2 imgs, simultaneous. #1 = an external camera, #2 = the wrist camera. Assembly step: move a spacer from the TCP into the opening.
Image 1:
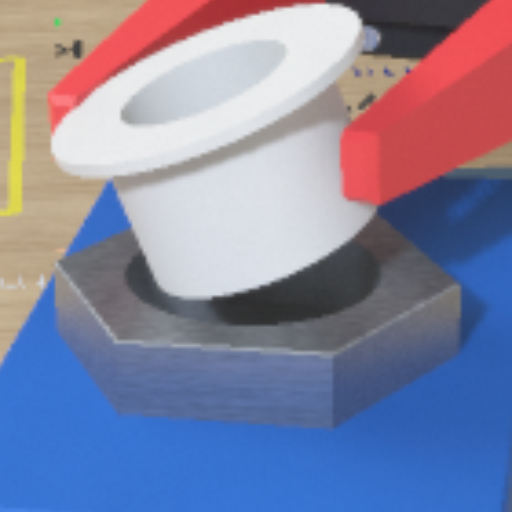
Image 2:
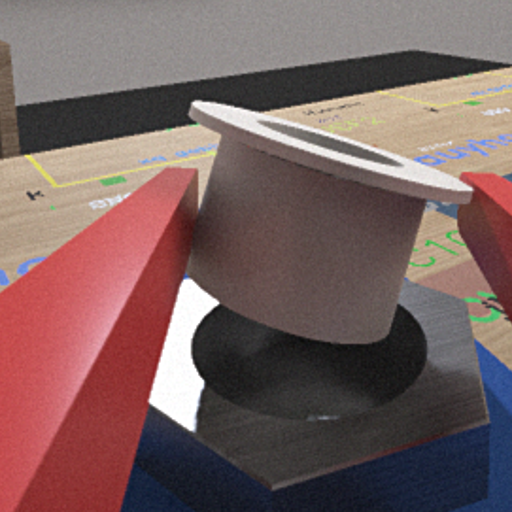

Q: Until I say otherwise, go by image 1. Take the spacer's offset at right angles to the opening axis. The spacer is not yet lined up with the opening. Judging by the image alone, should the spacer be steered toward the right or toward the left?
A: Toward the left
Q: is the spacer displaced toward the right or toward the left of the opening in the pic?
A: toward the right
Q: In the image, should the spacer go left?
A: Yes
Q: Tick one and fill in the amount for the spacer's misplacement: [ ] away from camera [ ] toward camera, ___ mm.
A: Toward camera, 3 mm
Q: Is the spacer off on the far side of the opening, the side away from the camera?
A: No
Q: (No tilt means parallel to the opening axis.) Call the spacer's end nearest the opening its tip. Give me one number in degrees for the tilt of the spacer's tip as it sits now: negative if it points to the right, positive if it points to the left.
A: -21°
